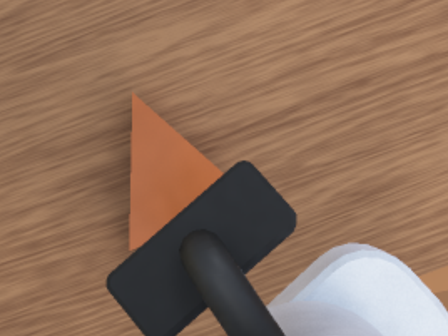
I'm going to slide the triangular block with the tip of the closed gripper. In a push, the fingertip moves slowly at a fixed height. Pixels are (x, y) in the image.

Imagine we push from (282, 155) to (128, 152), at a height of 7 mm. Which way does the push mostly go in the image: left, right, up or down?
left

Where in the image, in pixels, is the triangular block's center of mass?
(170, 179)

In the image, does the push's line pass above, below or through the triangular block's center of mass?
Above it

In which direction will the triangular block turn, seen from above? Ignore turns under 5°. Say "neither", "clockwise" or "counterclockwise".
counterclockwise
